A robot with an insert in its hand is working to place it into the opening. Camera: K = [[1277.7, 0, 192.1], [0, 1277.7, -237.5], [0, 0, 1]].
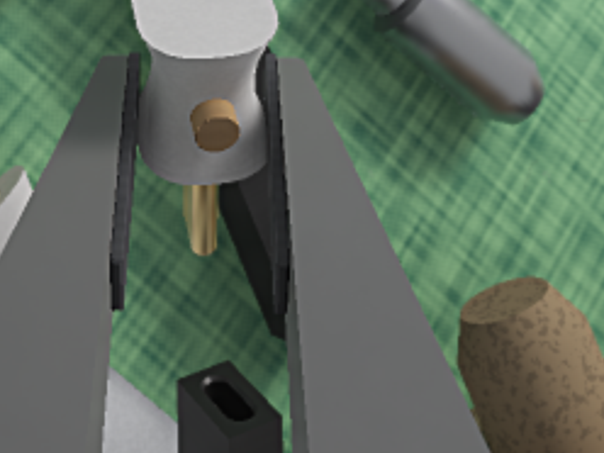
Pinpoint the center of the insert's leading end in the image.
(200, 230)
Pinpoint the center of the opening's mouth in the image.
(228, 397)
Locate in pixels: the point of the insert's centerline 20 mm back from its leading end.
(201, 123)
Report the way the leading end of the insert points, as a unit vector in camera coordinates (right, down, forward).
[-0.01, 0.90, 0.44]
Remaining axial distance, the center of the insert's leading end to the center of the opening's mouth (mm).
25.1 mm
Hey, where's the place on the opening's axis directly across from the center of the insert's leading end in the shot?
(225, 238)
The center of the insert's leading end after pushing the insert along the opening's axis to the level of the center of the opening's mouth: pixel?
(203, 387)
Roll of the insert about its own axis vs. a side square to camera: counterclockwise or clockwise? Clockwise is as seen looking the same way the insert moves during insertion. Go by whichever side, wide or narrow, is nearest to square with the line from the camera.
counterclockwise
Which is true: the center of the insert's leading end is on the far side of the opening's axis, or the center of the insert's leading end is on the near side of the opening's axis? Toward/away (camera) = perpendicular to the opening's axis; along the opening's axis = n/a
far side
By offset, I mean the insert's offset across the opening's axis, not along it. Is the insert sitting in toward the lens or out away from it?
out
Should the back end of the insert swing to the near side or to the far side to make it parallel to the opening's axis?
far side
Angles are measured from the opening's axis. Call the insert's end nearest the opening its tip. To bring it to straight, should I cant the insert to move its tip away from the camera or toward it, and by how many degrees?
Tip toward the camera, 16°
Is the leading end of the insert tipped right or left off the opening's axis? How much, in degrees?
2 degrees left
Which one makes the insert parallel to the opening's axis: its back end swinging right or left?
left
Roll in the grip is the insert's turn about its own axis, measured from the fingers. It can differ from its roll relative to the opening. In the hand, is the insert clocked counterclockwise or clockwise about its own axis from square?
counterclockwise
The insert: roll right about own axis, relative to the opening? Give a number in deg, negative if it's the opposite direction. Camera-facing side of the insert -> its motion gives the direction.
-20
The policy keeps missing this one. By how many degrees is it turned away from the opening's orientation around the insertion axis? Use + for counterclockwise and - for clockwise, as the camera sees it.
-20°
